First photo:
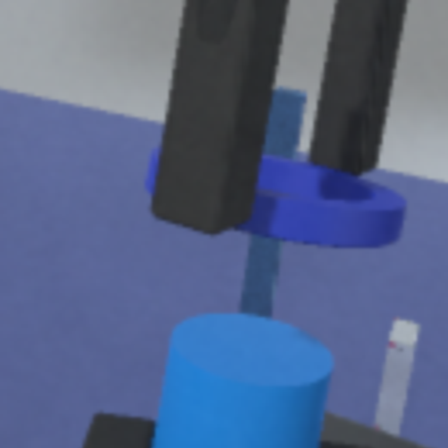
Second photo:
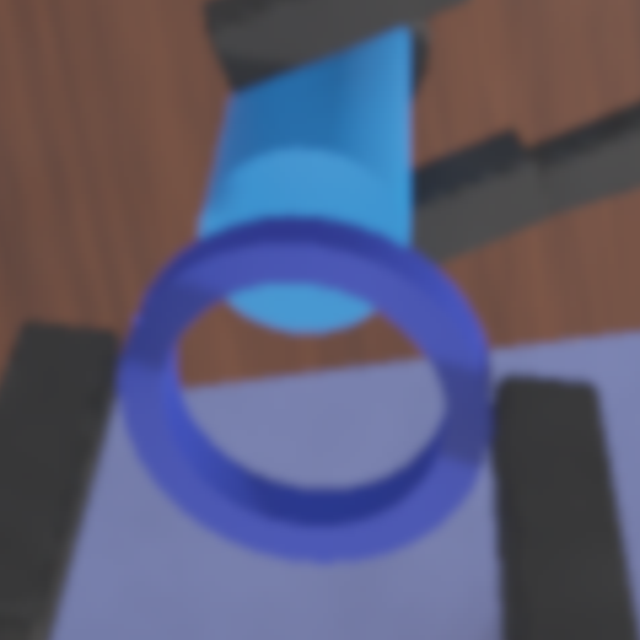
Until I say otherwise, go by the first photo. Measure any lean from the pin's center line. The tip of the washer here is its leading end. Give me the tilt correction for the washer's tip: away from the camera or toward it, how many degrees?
Away from the camera, 4°
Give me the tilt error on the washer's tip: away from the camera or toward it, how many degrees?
Toward the camera, 4°
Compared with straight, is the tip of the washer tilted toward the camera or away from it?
The tip is tilted 4° toward the camera.
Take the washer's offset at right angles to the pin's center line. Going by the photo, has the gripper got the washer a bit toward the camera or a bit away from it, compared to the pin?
A bit toward the camera, 1.7 mm.
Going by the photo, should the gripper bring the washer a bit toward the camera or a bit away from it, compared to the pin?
A bit away from the camera, 1.7 mm.
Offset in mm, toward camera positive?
1.7 mm
